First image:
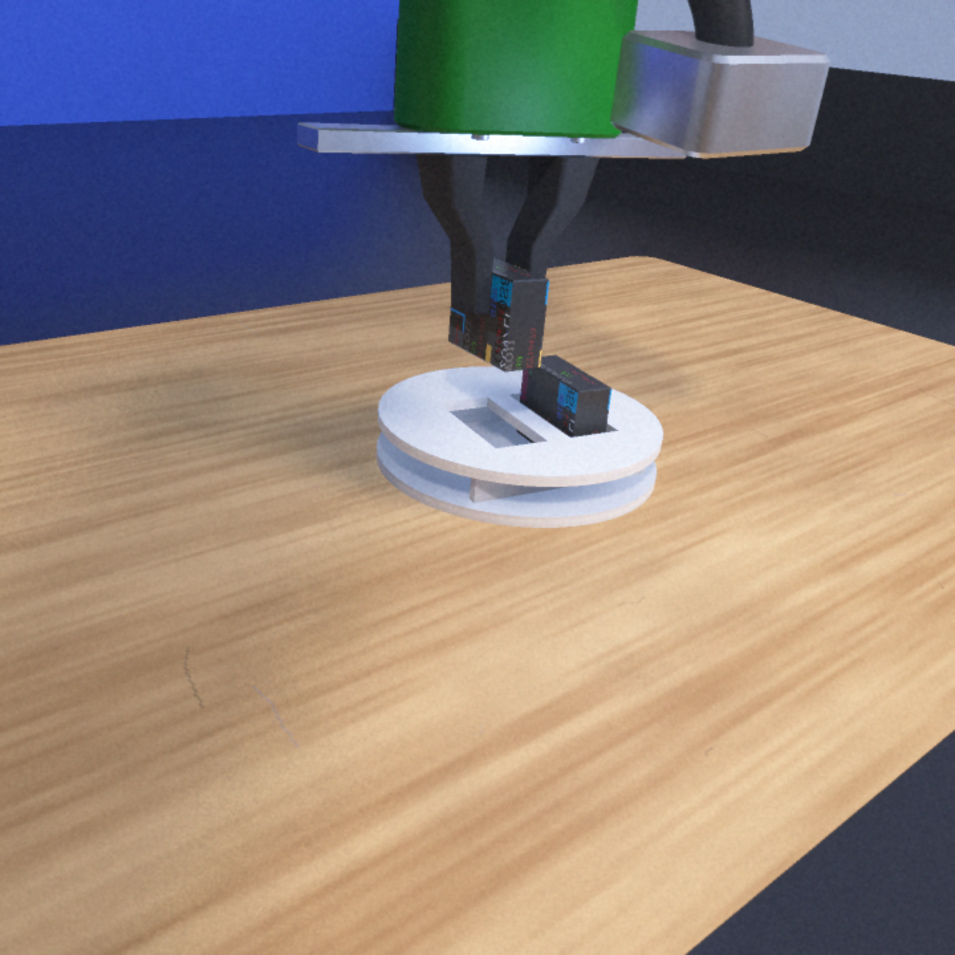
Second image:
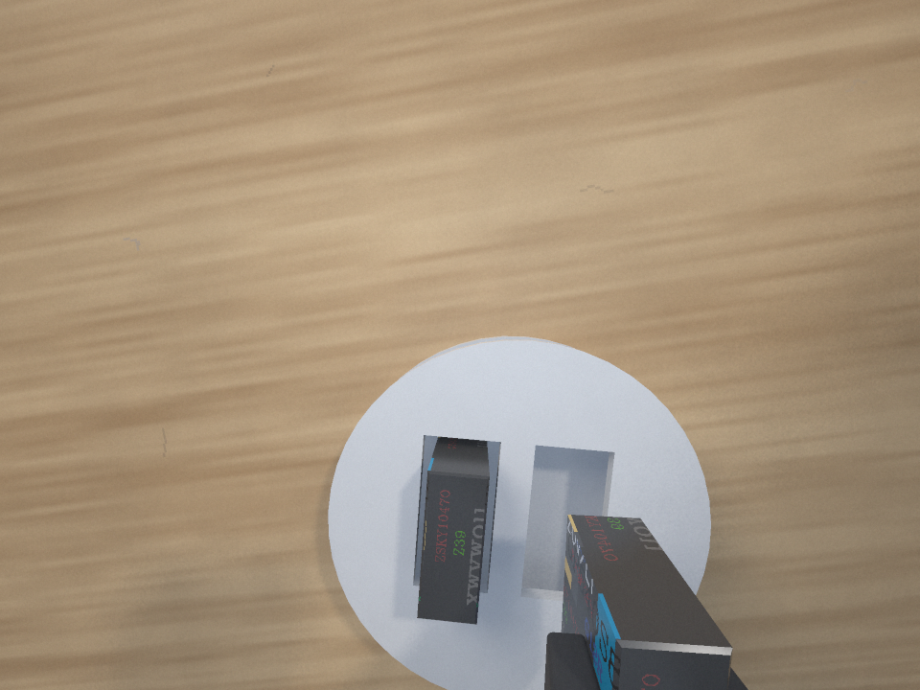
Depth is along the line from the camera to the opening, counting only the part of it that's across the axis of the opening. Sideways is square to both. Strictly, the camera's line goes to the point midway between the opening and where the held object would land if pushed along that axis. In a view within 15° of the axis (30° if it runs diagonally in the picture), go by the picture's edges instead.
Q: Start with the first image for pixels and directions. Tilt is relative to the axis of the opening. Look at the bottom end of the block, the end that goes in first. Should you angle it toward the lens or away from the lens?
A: away
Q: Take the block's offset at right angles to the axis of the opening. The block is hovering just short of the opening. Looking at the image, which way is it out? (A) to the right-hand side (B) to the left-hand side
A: B
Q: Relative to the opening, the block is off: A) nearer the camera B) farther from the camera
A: B
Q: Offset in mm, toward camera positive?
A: -0.8 mm
